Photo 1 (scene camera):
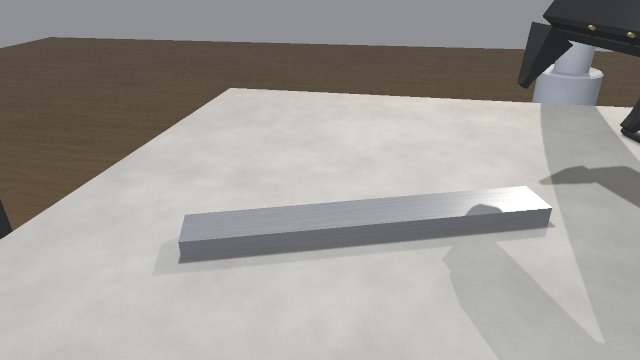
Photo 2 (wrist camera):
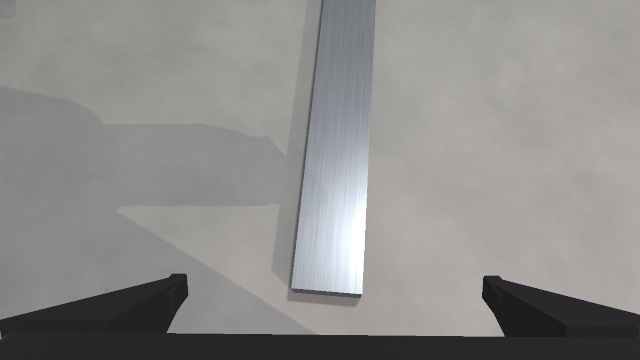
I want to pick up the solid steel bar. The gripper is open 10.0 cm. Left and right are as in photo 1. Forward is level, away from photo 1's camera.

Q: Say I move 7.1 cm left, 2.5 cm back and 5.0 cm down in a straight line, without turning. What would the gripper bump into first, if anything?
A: Nothing
